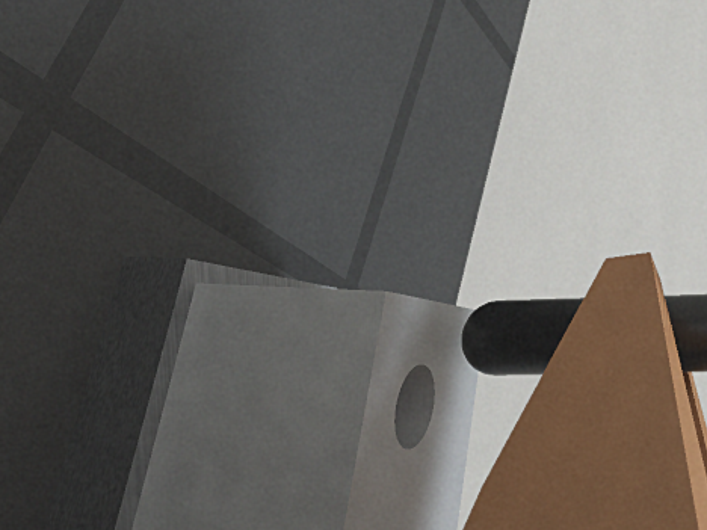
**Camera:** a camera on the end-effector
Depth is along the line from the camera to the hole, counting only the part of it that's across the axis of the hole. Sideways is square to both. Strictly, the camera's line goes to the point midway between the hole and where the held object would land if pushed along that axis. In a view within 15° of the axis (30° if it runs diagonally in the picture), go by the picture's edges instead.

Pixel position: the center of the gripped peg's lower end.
(464, 338)
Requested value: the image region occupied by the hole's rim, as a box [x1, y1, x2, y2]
[394, 364, 434, 449]
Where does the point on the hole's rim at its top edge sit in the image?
(422, 364)
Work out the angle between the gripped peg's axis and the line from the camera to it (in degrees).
69
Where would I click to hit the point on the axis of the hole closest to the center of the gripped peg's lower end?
(430, 407)
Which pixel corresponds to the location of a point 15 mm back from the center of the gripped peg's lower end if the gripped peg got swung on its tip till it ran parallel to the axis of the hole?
(597, 345)
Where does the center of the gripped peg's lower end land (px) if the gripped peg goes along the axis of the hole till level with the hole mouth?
(450, 337)
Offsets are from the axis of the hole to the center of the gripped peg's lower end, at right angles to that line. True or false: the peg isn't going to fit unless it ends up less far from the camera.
True
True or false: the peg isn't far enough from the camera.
False
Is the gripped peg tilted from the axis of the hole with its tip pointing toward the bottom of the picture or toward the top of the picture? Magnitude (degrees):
4° down
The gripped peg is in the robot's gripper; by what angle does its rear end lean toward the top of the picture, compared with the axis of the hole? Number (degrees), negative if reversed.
4
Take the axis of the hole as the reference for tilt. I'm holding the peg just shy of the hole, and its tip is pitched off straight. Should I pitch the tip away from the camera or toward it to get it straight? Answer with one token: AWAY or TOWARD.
AWAY
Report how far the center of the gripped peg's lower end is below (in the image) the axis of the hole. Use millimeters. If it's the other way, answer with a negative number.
-6.7
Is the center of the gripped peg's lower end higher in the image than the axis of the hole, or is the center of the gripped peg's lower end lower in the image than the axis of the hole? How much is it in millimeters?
6.7 mm higher
